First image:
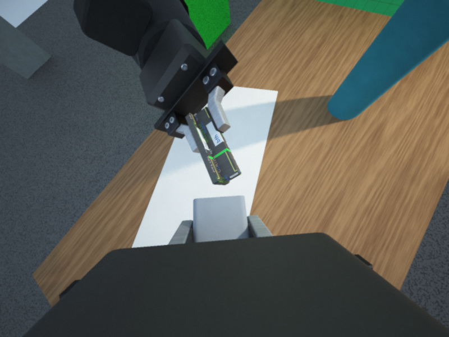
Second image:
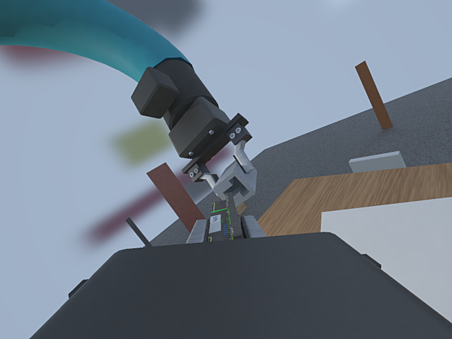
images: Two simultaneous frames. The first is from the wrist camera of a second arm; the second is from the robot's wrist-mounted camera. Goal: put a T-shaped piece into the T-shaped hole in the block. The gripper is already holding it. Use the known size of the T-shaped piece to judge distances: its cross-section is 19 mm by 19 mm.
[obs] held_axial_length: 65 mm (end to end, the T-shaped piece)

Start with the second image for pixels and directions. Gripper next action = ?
Tilt the T-shaped piece's back end 10° to the left and 16° further from the camera, pivoting on its tip. Twist it 30° anticlockwise, as seen from its back end. Move the T-shaped piece 4.5 mm to the right and 8.8 mm nearer to the camera. Then push it straight in.
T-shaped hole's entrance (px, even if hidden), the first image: (217, 200)
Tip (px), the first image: (229, 179)
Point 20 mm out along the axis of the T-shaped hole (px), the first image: (215, 173)
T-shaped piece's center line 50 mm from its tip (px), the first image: (205, 127)
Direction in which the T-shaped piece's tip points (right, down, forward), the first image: [0.39, 0.86, -0.32]
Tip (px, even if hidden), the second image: (223, 203)
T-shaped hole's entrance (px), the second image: (234, 190)
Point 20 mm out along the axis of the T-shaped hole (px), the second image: (230, 201)
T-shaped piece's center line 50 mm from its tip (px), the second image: (226, 236)
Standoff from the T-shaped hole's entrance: 14.3 mm
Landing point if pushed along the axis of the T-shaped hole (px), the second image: (227, 196)
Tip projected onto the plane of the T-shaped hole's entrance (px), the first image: (231, 199)
